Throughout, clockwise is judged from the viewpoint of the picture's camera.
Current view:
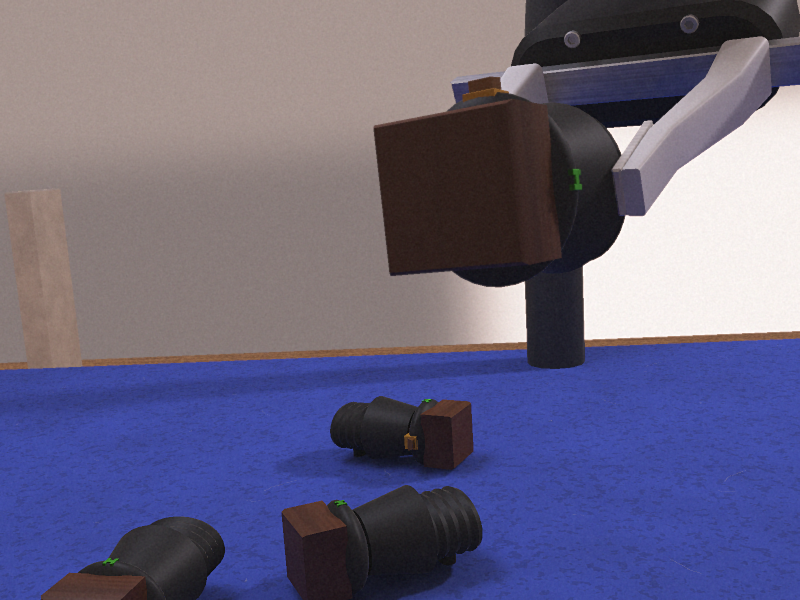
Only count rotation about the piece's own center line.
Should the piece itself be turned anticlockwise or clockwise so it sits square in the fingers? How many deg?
clockwise, 4.8 degrees

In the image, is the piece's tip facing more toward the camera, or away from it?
toward
